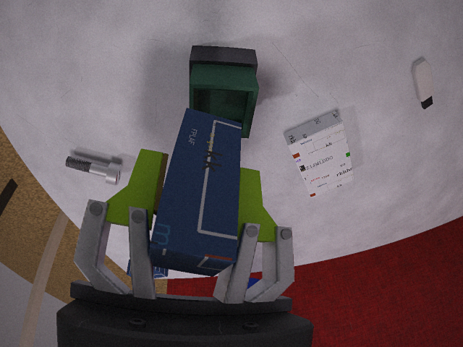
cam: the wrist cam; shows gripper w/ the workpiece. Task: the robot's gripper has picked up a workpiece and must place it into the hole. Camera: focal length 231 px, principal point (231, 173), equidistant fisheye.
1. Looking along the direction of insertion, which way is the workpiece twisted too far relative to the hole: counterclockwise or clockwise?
clockwise

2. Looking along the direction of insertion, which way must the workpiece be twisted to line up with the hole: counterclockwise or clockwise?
counterclockwise

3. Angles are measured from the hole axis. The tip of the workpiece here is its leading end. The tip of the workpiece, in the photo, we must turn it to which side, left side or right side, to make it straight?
left

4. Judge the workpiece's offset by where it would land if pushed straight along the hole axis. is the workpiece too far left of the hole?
yes

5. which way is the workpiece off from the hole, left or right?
left
